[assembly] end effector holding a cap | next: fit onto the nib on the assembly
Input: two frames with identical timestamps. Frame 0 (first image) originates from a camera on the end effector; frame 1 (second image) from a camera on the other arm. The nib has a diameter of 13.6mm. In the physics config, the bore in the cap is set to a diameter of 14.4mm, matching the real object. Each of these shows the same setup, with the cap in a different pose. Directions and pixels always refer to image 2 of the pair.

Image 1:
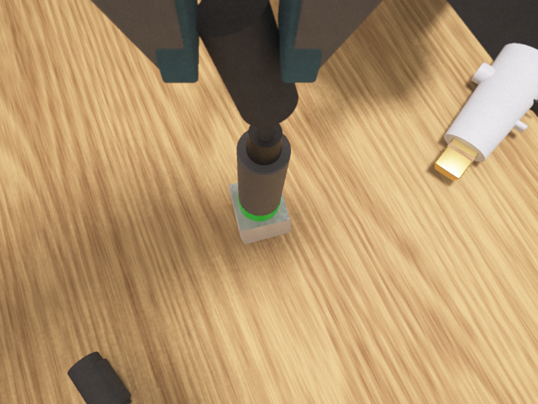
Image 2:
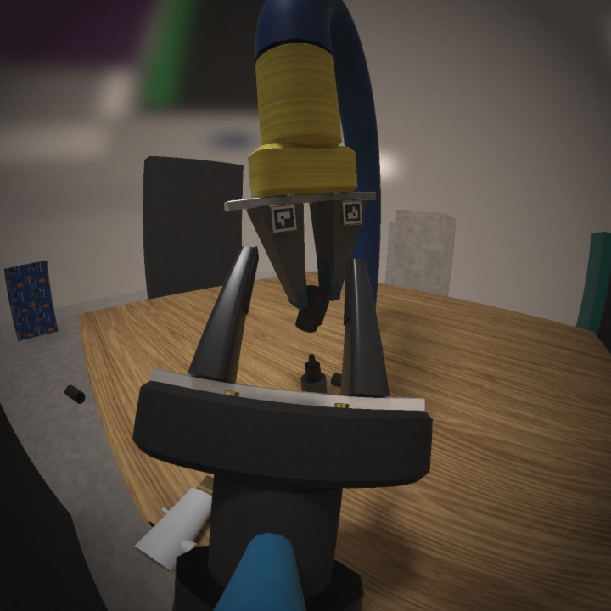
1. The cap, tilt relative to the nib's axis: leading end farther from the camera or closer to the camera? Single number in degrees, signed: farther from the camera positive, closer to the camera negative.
0.7
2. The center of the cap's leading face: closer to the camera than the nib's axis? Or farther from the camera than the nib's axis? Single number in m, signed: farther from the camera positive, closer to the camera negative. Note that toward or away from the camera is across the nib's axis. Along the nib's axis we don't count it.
0.0072
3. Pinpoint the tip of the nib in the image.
(311, 355)
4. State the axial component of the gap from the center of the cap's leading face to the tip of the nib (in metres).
0.0211 m

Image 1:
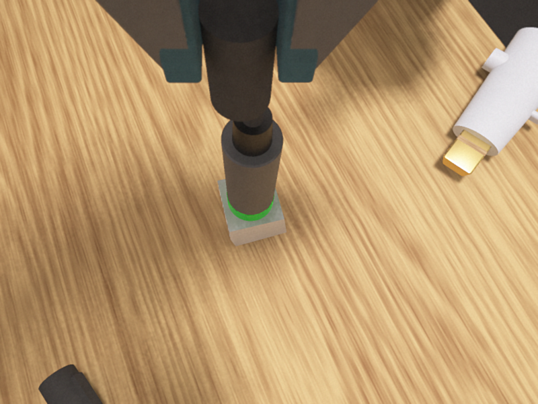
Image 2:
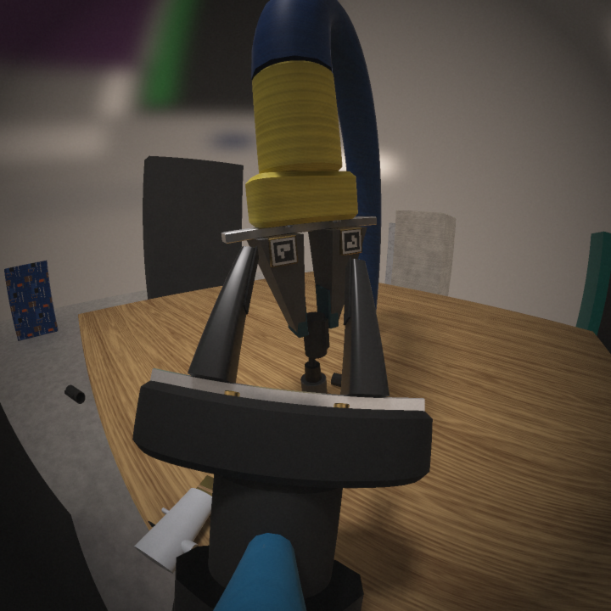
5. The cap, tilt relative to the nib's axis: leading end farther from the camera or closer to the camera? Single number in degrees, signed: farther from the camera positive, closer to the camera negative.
0.0
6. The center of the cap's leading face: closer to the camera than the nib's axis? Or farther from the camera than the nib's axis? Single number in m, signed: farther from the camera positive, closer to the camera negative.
0.0005
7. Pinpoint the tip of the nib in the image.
(311, 355)
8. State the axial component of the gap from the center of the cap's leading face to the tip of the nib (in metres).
0.0012 m

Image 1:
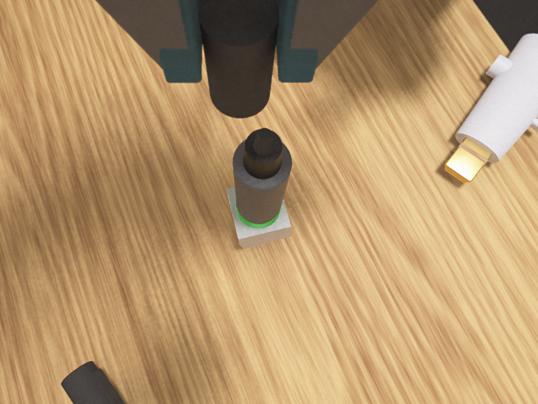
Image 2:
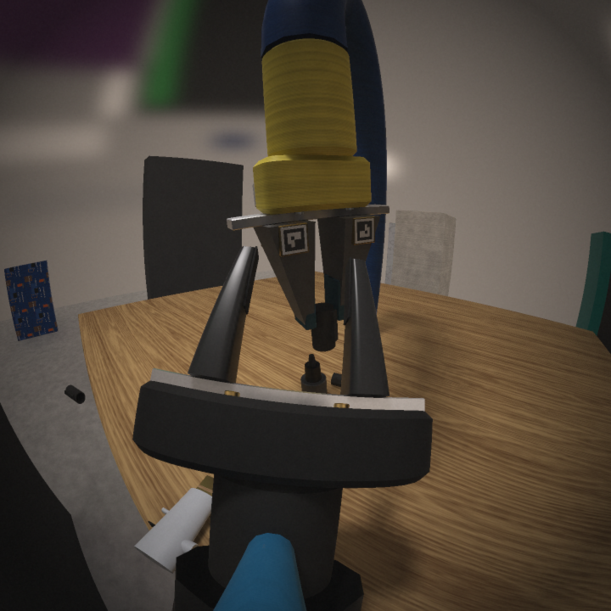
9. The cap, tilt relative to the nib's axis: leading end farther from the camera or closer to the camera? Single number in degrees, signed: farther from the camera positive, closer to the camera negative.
0.3
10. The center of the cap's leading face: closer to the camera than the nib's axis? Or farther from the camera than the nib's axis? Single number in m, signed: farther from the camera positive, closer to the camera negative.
-0.0044
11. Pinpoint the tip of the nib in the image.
(311, 355)
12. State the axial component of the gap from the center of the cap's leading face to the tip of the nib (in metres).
0.0099 m

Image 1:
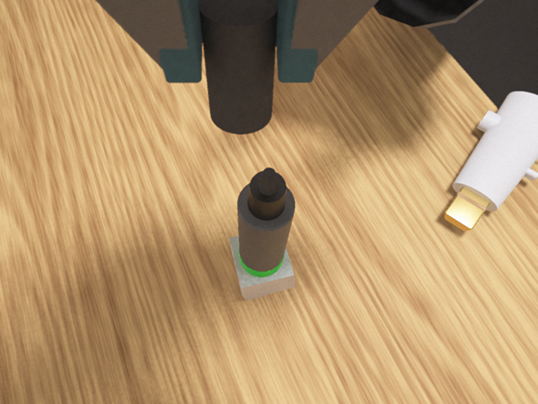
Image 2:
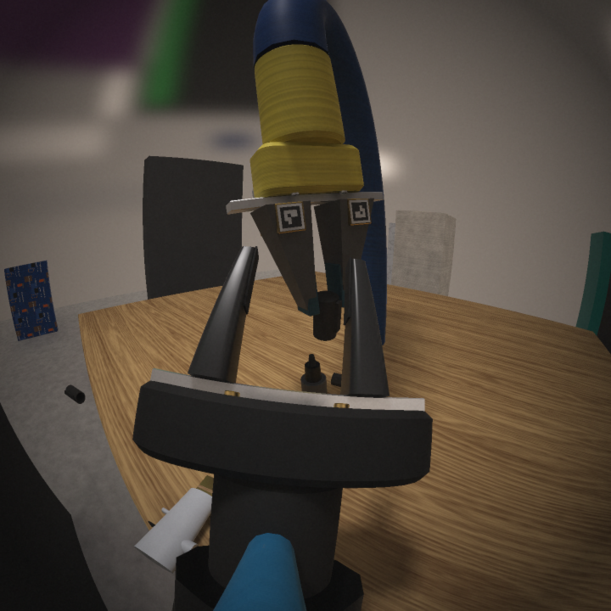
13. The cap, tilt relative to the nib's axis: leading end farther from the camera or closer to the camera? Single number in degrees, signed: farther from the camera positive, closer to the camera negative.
8.8
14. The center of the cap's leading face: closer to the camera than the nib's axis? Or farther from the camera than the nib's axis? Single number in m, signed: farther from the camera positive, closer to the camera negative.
-0.0036
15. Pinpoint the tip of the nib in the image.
(311, 355)
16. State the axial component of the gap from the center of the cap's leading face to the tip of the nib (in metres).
0.0193 m
